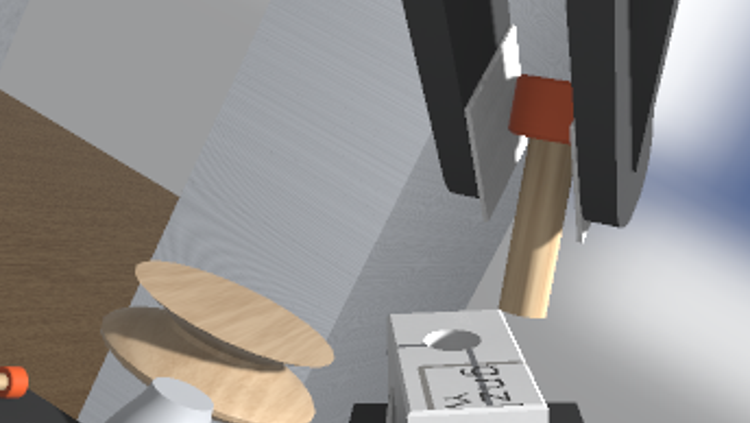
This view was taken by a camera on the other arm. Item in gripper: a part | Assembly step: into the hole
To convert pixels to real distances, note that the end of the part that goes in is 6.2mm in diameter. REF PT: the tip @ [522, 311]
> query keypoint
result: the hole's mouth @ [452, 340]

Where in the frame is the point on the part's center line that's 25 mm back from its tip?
[558, 117]
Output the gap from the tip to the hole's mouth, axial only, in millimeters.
5.4 mm
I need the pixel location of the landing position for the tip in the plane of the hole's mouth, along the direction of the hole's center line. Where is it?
[521, 350]
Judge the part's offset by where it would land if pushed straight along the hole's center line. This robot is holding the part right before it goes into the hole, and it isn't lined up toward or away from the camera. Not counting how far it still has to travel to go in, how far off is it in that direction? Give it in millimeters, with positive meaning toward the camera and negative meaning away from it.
+3.2 mm
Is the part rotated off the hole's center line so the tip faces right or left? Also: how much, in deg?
left, 9.4°
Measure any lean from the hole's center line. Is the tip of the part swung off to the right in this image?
No.
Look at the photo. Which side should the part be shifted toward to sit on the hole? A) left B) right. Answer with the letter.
A
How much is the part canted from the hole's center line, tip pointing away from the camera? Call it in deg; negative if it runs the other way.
-9.0
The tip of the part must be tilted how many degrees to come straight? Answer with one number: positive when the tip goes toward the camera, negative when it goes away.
-9.0°
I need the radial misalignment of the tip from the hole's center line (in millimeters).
9.6 mm
